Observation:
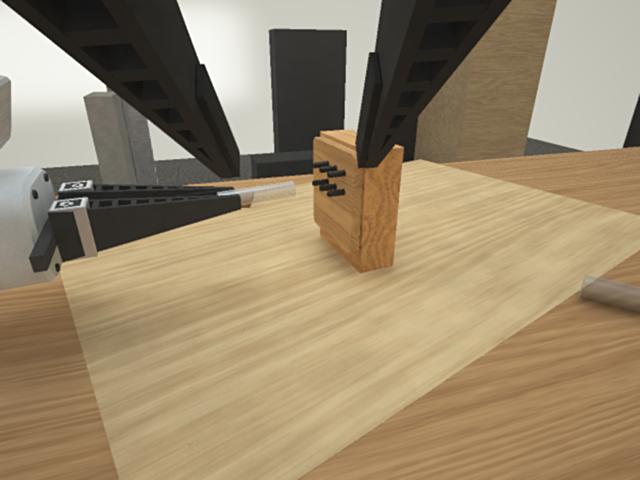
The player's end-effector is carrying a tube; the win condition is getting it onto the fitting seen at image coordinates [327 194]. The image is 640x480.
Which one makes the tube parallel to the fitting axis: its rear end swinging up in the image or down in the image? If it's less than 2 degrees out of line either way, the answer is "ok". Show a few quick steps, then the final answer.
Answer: Leading end at (293, 188)
30 mm back along its center line: (252, 195)
If it were straight, that would be at (252, 194)
The difference has a component of 1.1 px down in the image
At about 1.48 px/mm, that's 1.1 / 1.48 = 0.7 mm
Its rear end leans asin(0.7 / 30) = 1° that way, so its leading end points up in the image
So: ok
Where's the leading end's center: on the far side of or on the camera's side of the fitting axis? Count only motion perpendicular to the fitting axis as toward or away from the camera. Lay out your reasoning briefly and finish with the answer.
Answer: Leading end at (293, 188), fitting at (327, 194)
Gap along the axis ≈ 23.9 mm
Pushed straight on, it lands at (324, 185)
Its miss has a component of 2.3 px away from the camera
Scale that way ≈ 0.54 px/mm
Offset = 2.3 / 0.54 = 4.3 mm
So: Far side
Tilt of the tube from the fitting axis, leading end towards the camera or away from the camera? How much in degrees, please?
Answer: 1 degree towards
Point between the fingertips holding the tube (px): (237, 197)
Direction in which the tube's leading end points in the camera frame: [0.92, -0.19, 0.35]
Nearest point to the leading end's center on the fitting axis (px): (296, 198)
